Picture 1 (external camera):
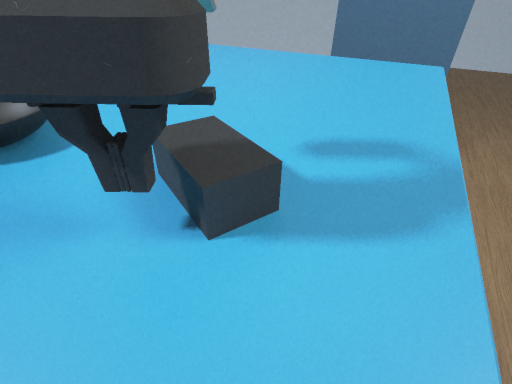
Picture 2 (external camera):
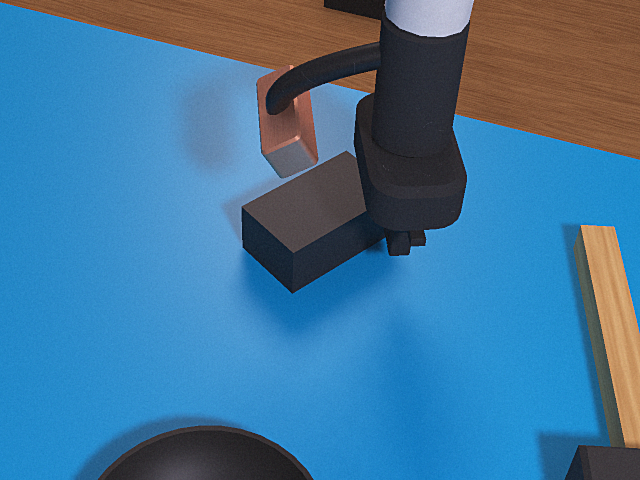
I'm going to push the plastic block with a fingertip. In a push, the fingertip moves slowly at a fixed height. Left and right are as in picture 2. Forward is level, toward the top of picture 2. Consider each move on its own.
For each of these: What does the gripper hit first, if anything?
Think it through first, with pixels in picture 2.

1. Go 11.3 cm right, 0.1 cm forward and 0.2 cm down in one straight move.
Path of the gripper's tip: [396, 241] to [577, 246]
Height above the table: 3.3 cm to 3.1 cm
Nothing is in the way.
Answer: Nothing

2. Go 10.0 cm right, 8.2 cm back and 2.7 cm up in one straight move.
Path of the gripper's tip: [396, 241] to [593, 319]
Height above the table: 3.3 cm to 6.0 cm
Nothing is in the way.
Answer: Nothing
